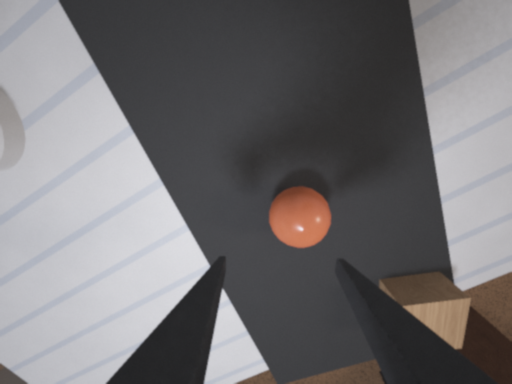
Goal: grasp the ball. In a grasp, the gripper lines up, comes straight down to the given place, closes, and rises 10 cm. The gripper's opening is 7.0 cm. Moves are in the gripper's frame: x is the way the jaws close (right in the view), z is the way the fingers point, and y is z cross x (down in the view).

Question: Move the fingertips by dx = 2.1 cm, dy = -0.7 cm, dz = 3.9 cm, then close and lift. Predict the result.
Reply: It slips out of the fingers as they lift.

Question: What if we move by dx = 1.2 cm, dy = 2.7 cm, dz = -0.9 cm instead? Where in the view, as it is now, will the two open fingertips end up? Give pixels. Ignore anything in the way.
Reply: (243, 306) and (353, 308)

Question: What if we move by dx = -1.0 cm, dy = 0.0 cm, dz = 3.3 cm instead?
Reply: (219, 236) and (309, 238)

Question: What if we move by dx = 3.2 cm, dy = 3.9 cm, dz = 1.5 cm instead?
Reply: (272, 294) and (364, 296)
